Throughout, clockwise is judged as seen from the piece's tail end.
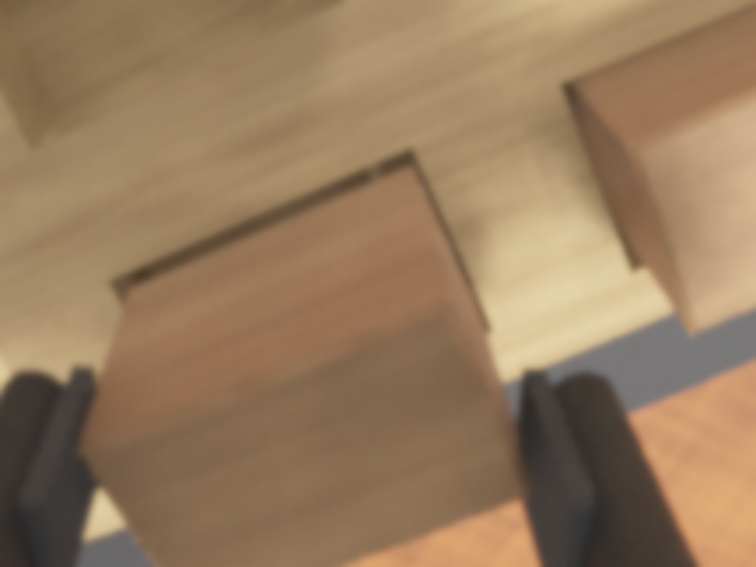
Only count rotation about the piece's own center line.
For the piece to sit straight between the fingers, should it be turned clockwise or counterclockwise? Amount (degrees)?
Clockwise, 25.4 degrees
